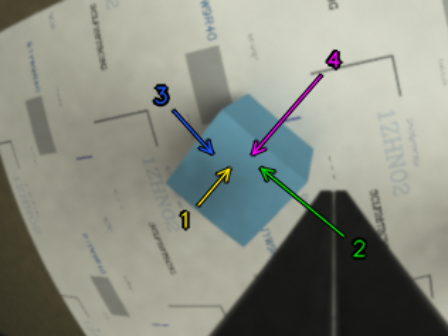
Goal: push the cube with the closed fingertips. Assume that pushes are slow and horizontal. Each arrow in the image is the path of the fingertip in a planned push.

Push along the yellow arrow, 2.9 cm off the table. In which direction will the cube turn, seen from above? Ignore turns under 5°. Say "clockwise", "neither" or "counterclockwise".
clockwise
